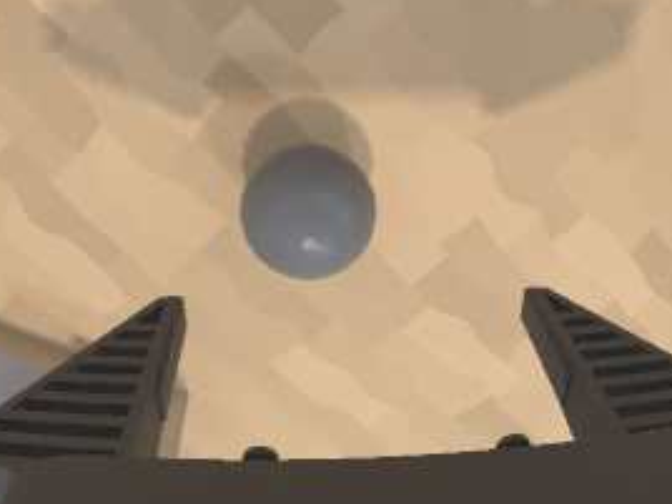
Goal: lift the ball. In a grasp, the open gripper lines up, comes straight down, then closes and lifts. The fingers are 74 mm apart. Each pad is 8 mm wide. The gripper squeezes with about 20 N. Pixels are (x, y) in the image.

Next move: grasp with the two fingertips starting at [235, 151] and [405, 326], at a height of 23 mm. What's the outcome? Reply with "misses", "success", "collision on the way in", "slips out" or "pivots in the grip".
success
